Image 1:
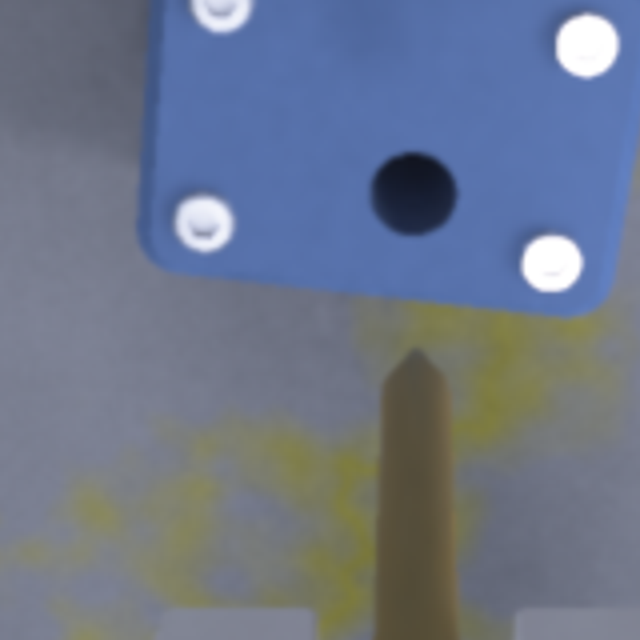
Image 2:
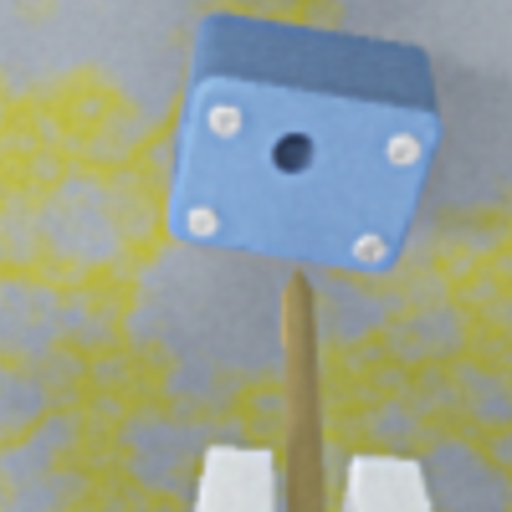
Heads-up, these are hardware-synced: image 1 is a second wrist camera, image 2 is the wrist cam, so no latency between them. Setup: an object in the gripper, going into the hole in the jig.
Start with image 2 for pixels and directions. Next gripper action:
It's lined up and straight, so guide it straight in.
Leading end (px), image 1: (416, 352)
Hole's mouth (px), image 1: (413, 194)
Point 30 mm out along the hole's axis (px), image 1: (412, 347)
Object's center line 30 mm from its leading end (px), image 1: (416, 568)
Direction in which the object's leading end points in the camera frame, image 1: [0.00, -0.49, 0.87]
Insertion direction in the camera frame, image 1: [0.00, -0.50, 0.87]
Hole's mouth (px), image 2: (294, 153)
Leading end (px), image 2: (297, 267)
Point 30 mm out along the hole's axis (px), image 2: (298, 261)
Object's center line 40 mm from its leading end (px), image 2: (304, 457)
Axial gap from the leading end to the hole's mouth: 31.4 mm
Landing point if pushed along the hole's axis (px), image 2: (292, 154)
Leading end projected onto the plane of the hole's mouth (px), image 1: (416, 192)
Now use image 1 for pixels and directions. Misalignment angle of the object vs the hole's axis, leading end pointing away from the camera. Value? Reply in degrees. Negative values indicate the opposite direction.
0
